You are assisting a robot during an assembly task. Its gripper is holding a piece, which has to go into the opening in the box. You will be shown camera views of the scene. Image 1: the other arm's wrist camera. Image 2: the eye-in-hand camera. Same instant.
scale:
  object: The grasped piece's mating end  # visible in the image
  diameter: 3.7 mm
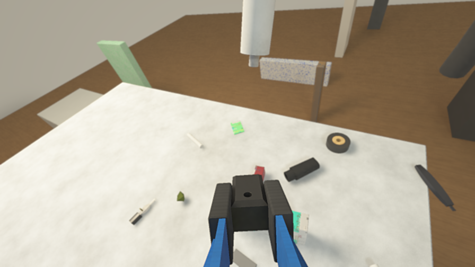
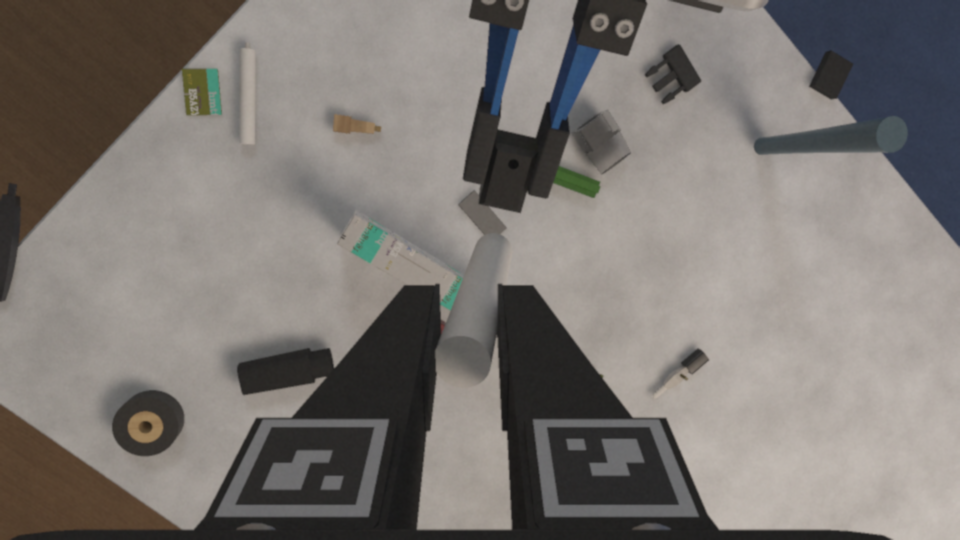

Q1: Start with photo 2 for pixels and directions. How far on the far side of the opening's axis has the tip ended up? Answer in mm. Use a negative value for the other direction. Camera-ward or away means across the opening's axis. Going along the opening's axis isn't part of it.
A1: 1.0
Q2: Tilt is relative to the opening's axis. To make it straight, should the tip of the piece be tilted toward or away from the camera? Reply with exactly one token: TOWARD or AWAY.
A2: TOWARD
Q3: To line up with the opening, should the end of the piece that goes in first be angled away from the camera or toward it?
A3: toward
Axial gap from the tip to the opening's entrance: 56.8 mm
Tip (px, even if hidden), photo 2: (494, 246)
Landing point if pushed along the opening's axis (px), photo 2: (496, 167)
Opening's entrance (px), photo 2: (513, 164)
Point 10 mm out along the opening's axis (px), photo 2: (513, 175)
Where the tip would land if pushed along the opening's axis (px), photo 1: (259, 190)
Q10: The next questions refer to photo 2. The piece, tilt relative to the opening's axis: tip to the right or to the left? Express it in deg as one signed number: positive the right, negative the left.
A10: 4
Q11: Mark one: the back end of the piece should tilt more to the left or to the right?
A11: right
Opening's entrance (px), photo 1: (247, 194)
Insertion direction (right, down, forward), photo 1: [0.07, 0.94, 0.33]
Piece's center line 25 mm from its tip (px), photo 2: (486, 276)
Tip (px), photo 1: (253, 66)
